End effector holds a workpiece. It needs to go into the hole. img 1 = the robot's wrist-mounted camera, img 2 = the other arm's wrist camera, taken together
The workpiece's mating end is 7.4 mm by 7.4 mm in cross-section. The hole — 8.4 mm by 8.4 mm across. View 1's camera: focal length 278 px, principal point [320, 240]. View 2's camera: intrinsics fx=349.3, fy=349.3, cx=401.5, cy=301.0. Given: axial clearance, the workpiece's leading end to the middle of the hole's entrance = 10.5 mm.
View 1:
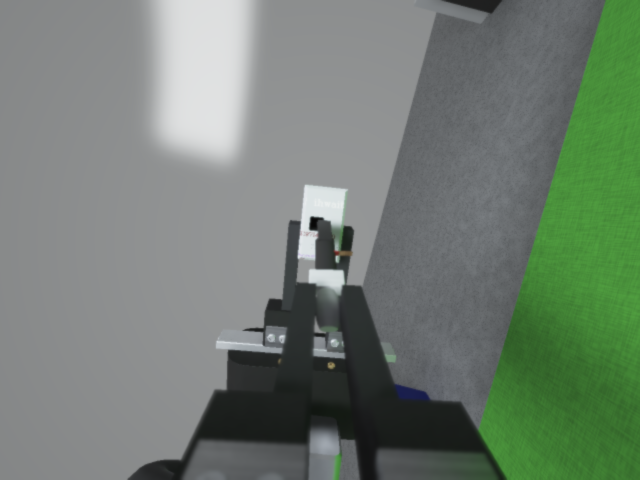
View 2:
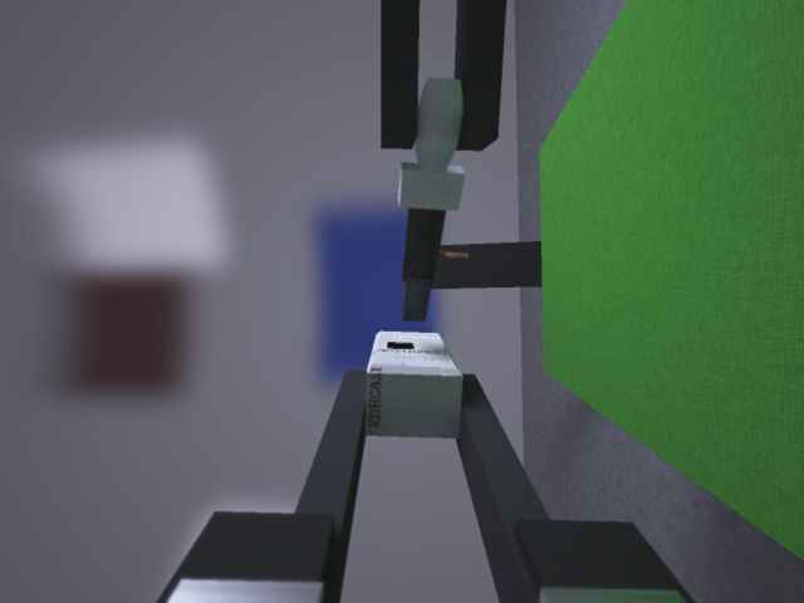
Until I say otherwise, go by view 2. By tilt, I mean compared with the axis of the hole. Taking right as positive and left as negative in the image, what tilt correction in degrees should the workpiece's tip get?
3°
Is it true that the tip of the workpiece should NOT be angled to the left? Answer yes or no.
yes
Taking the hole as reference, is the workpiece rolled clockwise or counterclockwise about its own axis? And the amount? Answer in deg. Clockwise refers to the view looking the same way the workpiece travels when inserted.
3° counterclockwise
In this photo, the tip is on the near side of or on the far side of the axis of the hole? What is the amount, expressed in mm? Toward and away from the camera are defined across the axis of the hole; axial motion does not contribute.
1 mm to the far side
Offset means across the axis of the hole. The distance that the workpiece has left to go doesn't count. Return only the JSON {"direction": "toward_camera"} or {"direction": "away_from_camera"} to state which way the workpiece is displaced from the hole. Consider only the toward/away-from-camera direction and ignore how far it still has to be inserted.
{"direction": "away_from_camera"}
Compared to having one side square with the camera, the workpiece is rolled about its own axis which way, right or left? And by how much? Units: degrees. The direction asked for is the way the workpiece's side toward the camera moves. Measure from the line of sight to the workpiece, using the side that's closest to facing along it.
9° right
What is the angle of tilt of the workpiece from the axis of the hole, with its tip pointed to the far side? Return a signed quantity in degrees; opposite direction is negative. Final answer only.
30
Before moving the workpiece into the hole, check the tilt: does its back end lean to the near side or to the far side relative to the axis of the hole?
Near side
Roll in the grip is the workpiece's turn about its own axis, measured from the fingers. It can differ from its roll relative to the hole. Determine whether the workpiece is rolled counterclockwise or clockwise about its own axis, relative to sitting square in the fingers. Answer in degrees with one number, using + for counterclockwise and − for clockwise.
-1
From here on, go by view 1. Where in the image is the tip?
[324, 225]
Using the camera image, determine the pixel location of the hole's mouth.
[316, 224]
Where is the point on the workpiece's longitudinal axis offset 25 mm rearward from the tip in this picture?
[325, 255]
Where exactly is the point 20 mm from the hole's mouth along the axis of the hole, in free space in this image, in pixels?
[317, 228]
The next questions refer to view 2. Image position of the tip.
[413, 314]
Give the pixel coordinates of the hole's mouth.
[400, 345]
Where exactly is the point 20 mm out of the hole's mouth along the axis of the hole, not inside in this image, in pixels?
[402, 285]
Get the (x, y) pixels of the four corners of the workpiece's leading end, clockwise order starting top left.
[401, 306], [423, 307], [425, 321], [402, 321]
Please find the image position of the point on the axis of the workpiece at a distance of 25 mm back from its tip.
[422, 247]
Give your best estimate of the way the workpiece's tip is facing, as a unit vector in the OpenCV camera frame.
[-0.08, 0.79, 0.60]
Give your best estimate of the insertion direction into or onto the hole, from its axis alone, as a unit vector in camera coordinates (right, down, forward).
[-0.04, 0.99, 0.13]
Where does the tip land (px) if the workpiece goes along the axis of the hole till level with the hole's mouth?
[412, 345]
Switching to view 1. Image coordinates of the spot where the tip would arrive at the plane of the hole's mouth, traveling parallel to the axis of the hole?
[323, 222]
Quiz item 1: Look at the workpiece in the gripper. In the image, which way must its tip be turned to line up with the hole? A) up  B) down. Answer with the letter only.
B
